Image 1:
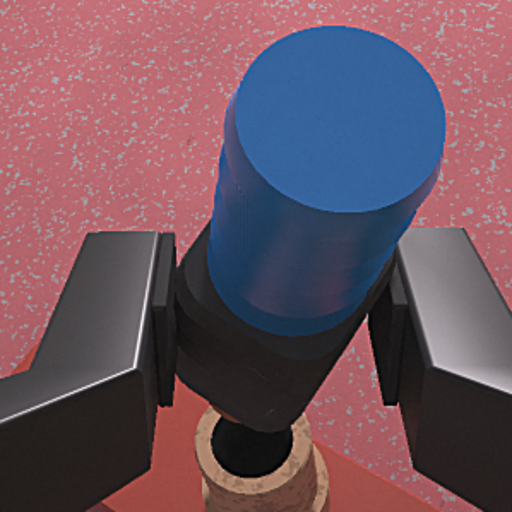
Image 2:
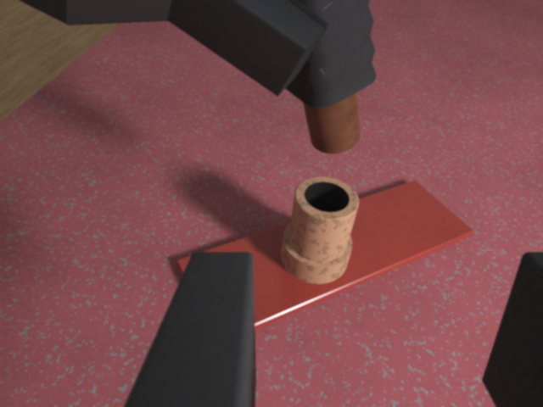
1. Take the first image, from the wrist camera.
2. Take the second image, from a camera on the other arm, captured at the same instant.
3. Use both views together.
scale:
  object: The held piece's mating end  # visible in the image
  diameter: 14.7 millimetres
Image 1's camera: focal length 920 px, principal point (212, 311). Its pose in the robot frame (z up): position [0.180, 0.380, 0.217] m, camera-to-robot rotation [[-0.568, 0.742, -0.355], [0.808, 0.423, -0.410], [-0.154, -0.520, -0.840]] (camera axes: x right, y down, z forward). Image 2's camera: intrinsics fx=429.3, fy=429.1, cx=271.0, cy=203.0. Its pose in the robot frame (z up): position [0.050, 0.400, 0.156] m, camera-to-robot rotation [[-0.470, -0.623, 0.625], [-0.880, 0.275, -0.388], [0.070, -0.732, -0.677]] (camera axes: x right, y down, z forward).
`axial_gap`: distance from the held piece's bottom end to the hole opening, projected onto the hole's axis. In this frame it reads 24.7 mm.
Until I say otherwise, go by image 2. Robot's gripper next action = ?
Swing the held piece's tail end 15.1° to the right and 8.8° away from the viewer, pivoting on its tip. Move the held piece 1 mm to the right and 2 mm away from the viewer. Then guide it straight in.

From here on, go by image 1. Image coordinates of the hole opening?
(251, 439)

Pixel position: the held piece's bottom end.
(246, 380)

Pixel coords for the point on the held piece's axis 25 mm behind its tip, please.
(263, 333)

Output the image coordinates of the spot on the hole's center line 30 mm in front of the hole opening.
(229, 362)

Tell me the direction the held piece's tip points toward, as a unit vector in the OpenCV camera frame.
[-0.06, 0.33, 0.94]

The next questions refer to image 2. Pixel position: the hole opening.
(326, 196)

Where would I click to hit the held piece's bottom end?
(335, 137)

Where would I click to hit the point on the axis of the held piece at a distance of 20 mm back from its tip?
(327, 79)

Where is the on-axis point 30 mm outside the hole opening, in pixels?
(343, 119)

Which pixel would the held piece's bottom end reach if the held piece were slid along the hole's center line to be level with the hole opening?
(322, 199)

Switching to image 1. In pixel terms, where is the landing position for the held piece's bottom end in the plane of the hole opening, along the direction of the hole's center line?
(263, 441)

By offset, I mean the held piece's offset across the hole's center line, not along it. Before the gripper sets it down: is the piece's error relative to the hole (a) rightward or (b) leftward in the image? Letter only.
a
